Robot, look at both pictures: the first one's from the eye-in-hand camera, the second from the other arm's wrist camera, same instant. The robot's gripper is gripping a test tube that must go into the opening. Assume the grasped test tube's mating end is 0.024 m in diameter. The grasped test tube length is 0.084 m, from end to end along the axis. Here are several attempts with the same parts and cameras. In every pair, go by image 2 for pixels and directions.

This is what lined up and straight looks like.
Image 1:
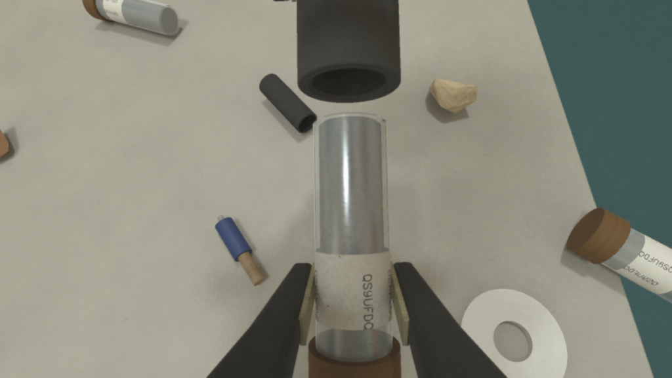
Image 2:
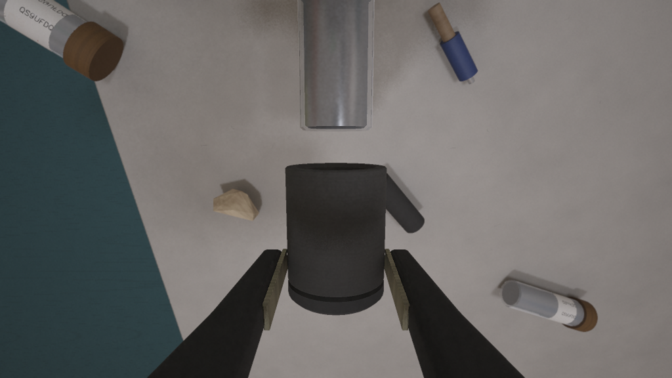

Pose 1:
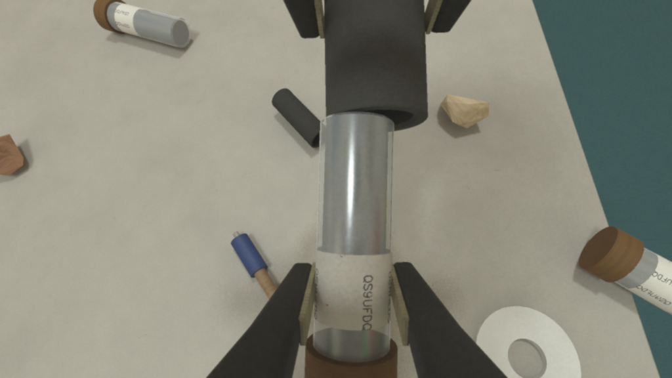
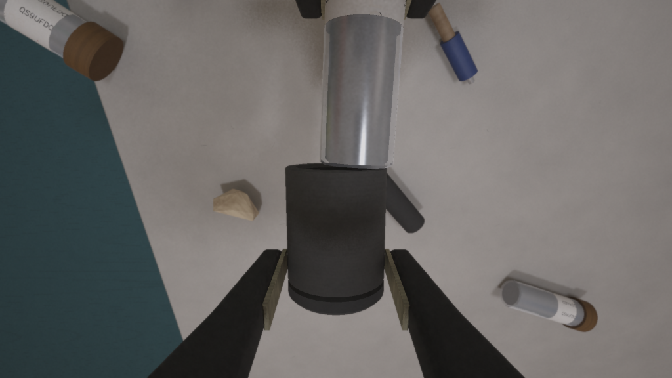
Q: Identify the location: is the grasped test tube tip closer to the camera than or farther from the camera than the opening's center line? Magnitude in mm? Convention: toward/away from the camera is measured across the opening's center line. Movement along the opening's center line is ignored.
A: closer, 3 mm
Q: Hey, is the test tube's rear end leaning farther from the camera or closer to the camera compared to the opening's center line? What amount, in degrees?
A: 0°
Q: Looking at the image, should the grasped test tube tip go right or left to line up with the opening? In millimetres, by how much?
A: left, 7 mm
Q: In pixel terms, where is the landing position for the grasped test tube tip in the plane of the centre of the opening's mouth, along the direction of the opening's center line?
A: x=355, y=167
